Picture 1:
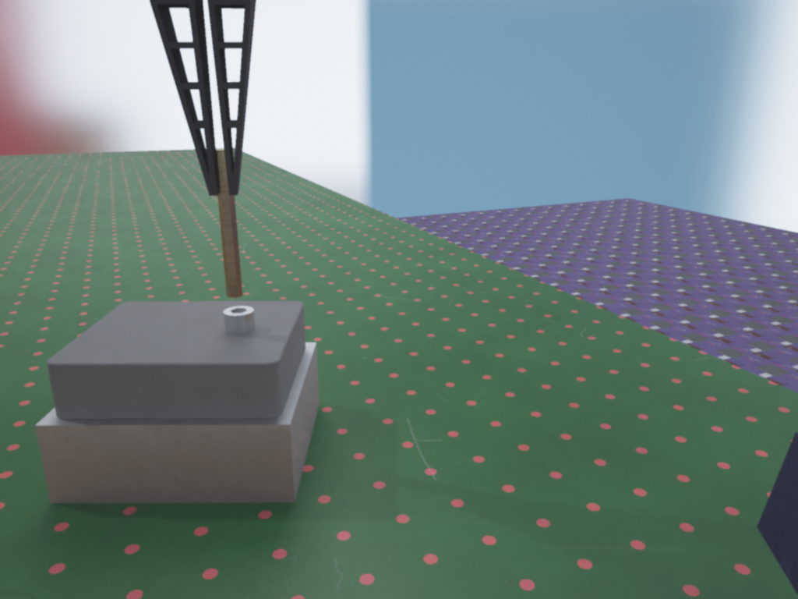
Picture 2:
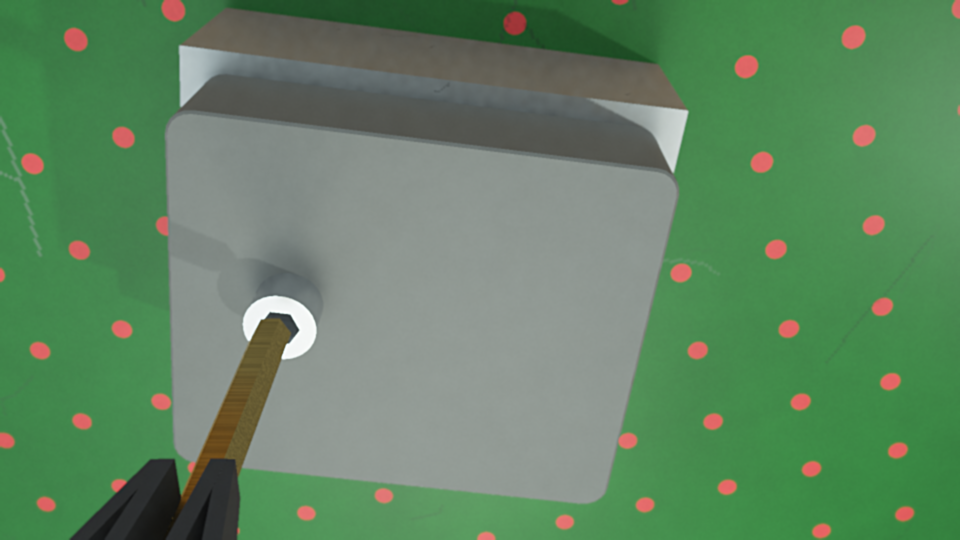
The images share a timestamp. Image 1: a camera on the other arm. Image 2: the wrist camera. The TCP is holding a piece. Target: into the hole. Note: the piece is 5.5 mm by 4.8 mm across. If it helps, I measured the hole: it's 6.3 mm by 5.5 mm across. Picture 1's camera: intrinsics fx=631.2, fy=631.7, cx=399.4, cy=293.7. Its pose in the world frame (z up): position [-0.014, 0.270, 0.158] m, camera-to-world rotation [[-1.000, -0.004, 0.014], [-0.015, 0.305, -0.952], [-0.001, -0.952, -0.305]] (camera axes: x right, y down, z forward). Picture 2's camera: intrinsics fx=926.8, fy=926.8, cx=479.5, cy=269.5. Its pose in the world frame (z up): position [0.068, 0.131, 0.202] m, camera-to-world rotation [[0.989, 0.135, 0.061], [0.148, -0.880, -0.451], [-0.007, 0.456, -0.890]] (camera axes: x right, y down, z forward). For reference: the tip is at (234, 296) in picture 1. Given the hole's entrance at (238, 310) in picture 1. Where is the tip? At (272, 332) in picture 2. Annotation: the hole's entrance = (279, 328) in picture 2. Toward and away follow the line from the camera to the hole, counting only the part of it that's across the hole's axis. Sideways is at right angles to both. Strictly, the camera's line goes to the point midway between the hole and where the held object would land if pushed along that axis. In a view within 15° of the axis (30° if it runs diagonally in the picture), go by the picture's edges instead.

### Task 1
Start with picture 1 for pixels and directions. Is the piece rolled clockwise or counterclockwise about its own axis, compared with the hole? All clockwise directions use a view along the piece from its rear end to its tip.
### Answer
counterclockwise
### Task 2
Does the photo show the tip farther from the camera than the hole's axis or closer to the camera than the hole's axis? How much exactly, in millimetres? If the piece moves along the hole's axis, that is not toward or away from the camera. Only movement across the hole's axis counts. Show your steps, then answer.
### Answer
Picture 1: tip at (234, 296), hole at (238, 310)
Picture 2: tip at (272, 332), hole at (279, 328)
Let g be the gap along the axis, d the offset away from picture 1's camera, and s the offset to the right in picture 1
s ≈ -0.9 mm
In picture 1 it looks 5.1 mm out along the axis: 0.95 g + 0.32 d = 5.1
In picture 2 it looks 0.9 mm out along the axis: 0.54 g + 0.72 d + 0.43 s = 0.9
Solving: g = 6.4 mm, d = -3.0 mm
So: closer, 3.0 mm
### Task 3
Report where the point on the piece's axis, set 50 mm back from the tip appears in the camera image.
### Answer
(222, 152)
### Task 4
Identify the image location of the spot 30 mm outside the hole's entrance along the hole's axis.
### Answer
(231, 229)
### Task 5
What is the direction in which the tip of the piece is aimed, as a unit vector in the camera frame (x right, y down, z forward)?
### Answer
[0.00, 0.95, 0.31]
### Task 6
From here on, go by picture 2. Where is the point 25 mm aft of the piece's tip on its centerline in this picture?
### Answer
(228, 439)
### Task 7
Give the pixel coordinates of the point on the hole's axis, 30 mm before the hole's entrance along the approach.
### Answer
(230, 454)
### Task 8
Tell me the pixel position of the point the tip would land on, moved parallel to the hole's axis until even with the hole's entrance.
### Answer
(281, 310)
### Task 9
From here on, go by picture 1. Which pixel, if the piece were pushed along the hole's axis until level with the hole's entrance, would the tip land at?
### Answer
(236, 313)
